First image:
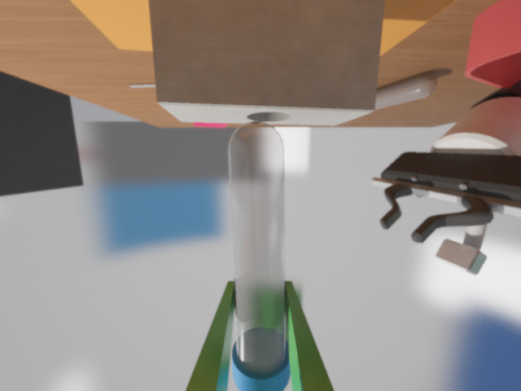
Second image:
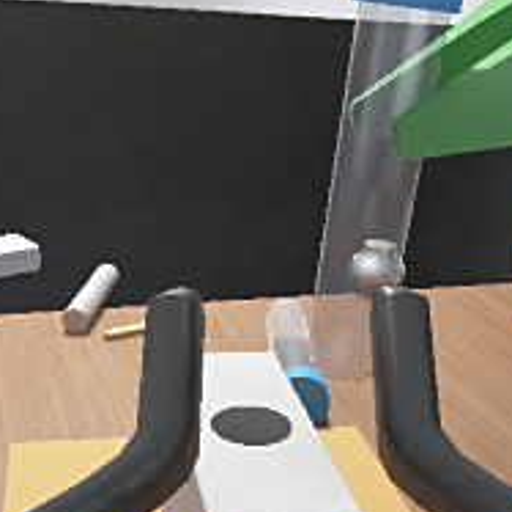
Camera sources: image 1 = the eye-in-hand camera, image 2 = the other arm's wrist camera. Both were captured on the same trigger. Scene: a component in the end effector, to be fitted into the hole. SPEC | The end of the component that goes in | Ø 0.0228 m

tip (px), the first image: (255, 122)
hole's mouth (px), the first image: (268, 117)
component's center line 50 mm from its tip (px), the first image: (258, 241)
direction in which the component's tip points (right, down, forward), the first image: [-0.02, -0.99, -0.13]
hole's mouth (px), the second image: (251, 424)
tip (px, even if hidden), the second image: (339, 379)
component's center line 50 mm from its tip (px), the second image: (368, 216)
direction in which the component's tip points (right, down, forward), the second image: [-0.12, 0.89, 0.44]
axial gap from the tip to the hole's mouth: 8 mm
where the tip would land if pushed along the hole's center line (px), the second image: (336, 404)
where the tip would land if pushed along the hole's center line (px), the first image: (255, 100)
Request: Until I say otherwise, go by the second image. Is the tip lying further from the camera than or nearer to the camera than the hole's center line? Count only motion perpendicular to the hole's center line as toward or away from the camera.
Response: further
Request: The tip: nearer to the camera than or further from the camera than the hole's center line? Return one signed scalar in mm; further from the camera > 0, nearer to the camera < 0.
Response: 18
